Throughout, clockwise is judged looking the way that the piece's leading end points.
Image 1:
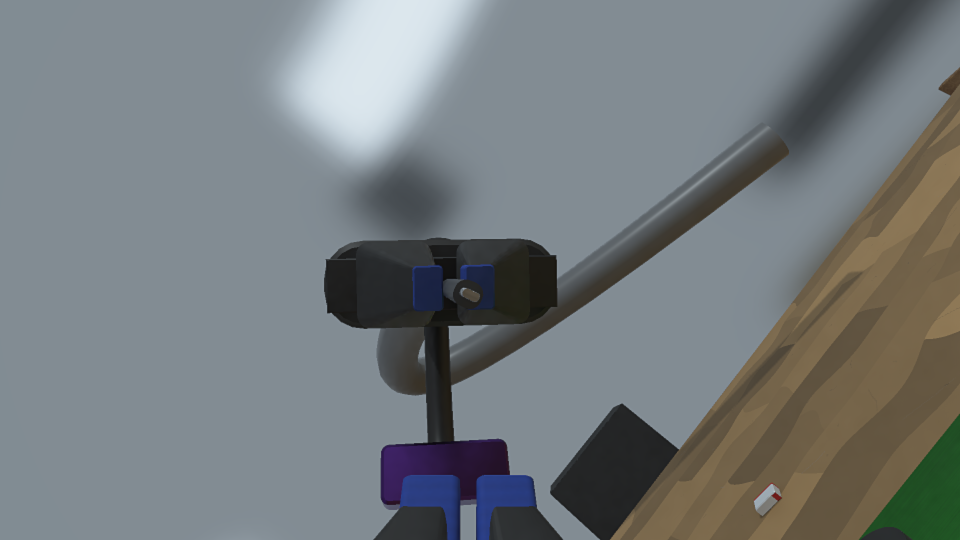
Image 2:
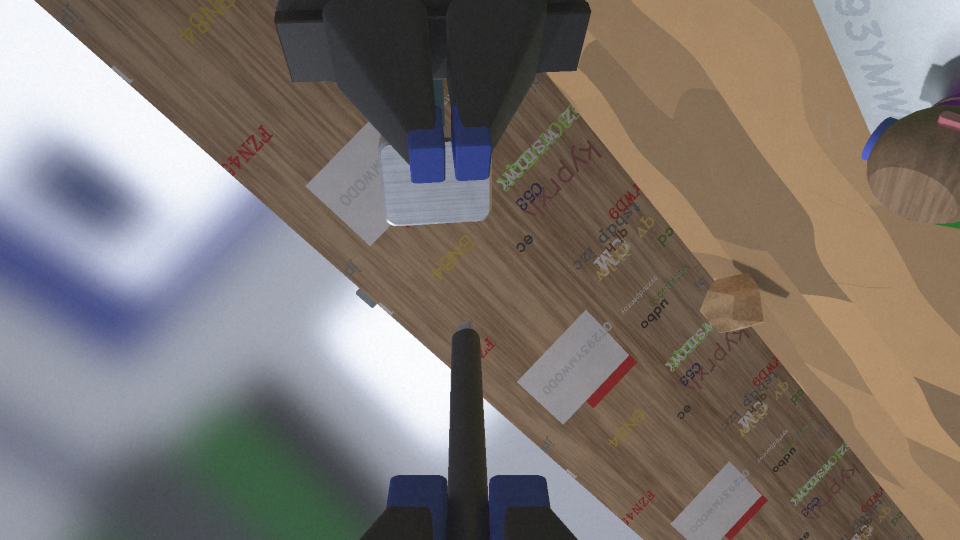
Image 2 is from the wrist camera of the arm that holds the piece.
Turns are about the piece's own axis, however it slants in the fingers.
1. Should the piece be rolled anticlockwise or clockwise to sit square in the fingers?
Clockwise

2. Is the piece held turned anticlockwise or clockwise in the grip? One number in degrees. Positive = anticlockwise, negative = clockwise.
26.0
